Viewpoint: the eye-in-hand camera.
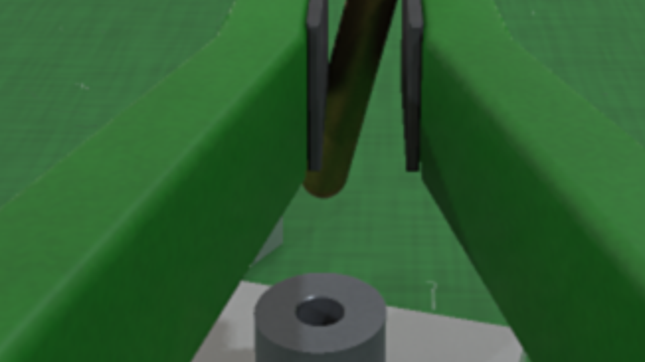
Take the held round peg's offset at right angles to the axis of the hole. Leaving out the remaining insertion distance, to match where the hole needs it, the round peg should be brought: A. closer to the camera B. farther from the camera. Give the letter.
B
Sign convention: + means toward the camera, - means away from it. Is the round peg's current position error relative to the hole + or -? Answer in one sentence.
The error is +.
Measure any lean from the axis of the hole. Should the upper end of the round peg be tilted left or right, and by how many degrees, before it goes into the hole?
Left, 14 degrees
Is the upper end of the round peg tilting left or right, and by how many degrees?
Right, 14 degrees
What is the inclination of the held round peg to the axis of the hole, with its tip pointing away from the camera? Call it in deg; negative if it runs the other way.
2
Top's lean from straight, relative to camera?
2° toward the camera.
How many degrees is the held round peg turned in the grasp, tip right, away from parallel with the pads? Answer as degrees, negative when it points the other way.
-14
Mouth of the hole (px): x=320, y=310
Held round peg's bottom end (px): x=318, y=194
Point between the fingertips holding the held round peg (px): x=364, y=17
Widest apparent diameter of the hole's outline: 49 px
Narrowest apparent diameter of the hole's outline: 29 px
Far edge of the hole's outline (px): x=320, y=296
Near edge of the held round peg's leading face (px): x=318, y=200
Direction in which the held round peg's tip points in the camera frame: [-0.25, 0.90, 0.35]
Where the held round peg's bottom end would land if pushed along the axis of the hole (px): x=319, y=314
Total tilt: 14 degrees
